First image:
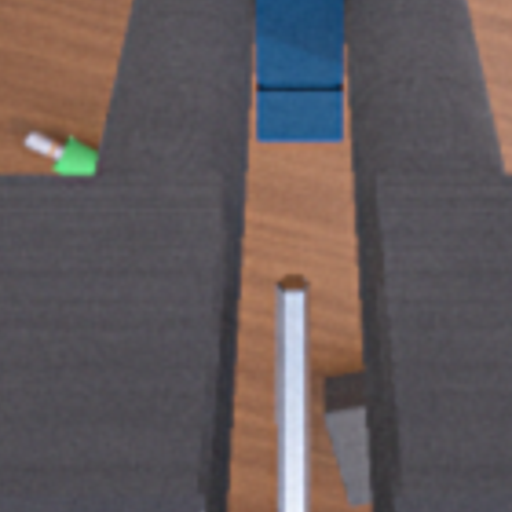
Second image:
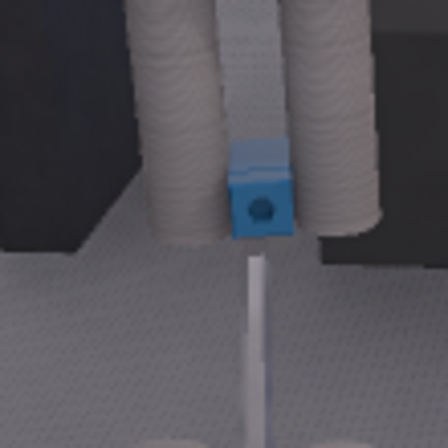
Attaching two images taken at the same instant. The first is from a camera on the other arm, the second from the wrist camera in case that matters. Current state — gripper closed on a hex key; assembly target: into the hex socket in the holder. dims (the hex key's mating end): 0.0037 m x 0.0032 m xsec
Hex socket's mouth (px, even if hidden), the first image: (299, 125)
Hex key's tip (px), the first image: (293, 282)
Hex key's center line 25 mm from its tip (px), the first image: (294, 489)
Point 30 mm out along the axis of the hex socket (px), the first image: (299, 395)
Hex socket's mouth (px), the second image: (261, 210)
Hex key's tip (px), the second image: (256, 266)
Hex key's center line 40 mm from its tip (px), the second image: (255, 416)
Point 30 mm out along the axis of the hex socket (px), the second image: (260, 286)
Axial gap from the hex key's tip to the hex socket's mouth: 18 mm
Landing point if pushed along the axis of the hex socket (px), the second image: (257, 222)
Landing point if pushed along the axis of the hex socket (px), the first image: (293, 117)
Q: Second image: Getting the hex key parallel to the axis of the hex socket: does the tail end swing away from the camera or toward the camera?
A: Toward
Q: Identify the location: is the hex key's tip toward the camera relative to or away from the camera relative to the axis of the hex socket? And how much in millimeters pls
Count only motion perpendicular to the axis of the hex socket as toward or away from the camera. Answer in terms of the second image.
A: Away, 2 mm
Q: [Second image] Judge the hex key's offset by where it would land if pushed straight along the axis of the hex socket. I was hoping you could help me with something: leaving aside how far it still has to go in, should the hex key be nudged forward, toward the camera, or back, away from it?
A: forward
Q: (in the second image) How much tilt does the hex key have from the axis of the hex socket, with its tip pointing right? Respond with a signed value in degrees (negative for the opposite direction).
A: 0
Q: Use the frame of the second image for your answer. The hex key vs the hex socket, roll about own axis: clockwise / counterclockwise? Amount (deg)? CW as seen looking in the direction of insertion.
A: Hard to tell from this view: probably between 15° clockwise and 22° counterclockwise. I'd look again from closer, or from another side.
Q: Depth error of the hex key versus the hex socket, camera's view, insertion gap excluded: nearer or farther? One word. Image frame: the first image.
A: farther
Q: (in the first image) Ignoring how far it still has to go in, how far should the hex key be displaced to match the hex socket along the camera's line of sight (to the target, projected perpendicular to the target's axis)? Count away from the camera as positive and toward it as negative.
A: -2 mm
